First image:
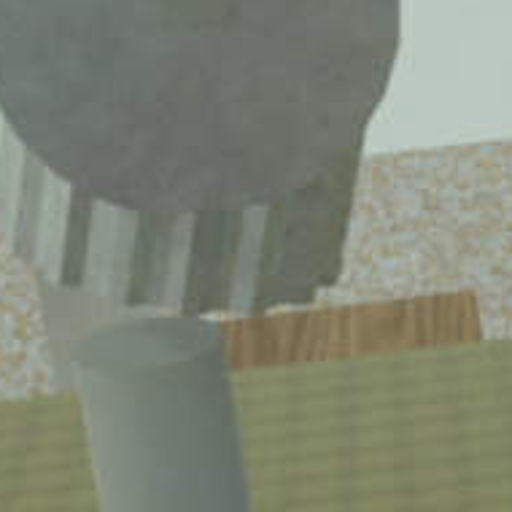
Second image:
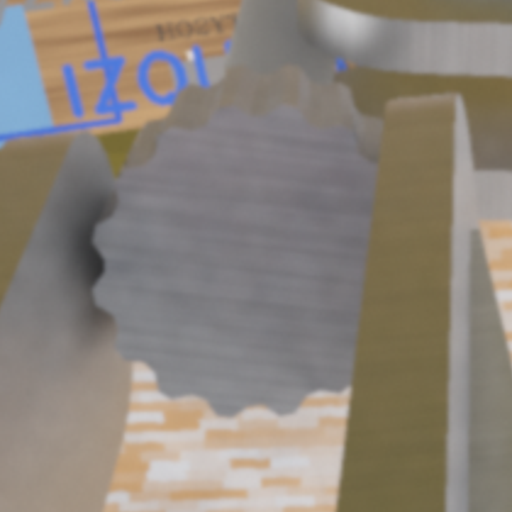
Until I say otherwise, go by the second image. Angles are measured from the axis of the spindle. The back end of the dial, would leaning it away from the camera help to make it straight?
Yes

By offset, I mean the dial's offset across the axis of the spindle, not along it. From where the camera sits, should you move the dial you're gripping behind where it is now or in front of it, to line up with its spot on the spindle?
Behind

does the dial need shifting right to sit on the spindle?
no

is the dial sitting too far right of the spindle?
yes

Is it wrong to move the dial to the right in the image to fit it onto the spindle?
Yes
